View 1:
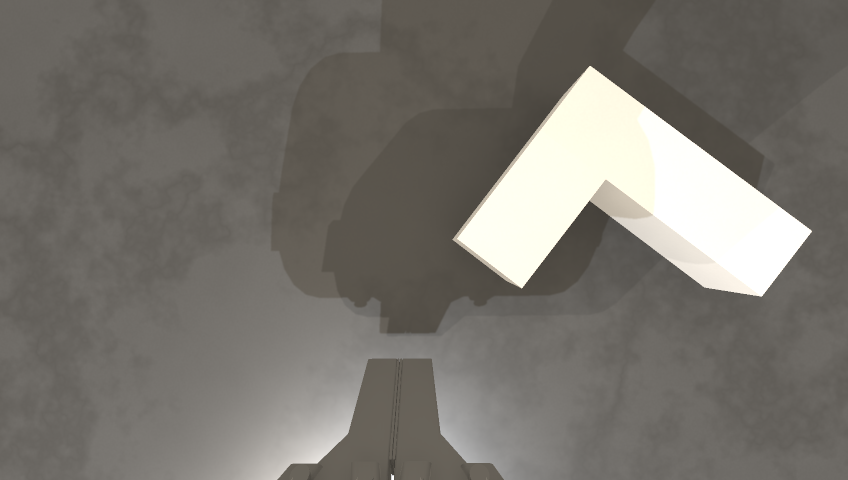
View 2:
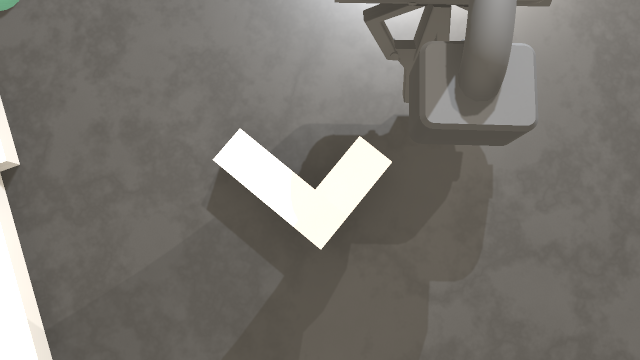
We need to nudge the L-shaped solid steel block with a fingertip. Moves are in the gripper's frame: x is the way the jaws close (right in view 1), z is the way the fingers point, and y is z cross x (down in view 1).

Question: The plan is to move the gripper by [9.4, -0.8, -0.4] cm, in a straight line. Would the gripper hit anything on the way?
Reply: No

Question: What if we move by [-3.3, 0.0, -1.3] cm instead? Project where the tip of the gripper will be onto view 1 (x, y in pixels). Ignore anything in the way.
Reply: [285, 408]
